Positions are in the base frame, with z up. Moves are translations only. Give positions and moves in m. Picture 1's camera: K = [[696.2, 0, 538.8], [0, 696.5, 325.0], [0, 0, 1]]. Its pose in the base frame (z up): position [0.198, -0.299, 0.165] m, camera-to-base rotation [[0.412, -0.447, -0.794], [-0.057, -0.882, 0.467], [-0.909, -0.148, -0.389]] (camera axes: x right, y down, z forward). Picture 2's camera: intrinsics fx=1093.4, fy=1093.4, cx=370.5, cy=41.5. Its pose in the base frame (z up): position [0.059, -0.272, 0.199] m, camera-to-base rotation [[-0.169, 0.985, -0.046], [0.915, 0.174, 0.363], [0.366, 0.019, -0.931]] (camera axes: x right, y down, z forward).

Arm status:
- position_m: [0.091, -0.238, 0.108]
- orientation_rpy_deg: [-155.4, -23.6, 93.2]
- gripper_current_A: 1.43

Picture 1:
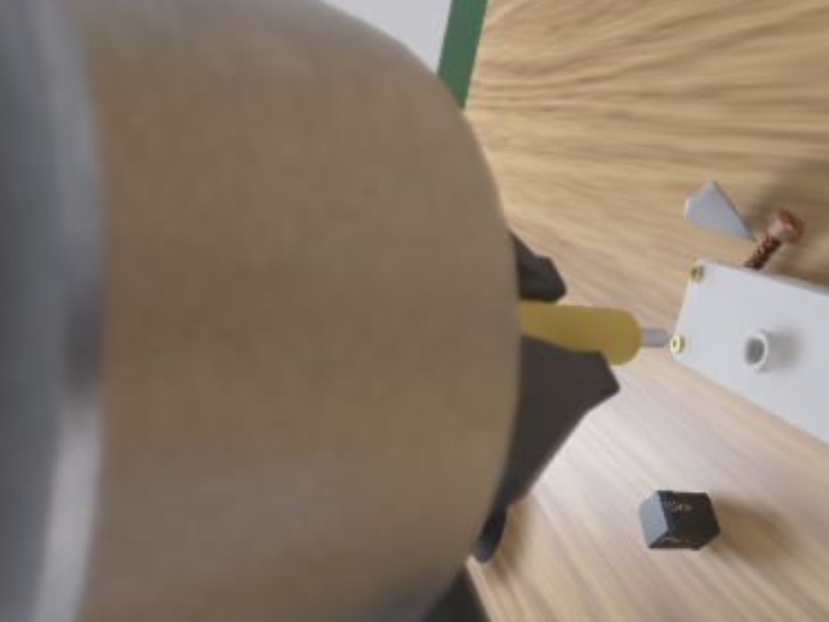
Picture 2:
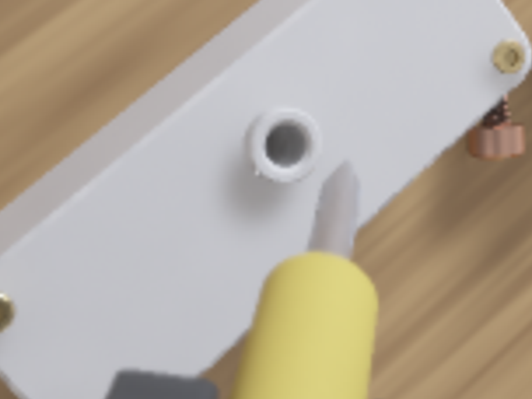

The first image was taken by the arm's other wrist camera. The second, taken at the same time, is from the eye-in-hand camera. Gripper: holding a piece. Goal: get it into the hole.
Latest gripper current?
1.43 A
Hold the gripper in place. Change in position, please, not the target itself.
[0.000, 0.000, 0.000]
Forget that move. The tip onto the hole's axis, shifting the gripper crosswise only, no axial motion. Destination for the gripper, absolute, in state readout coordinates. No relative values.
[0.092, -0.238, 0.108]
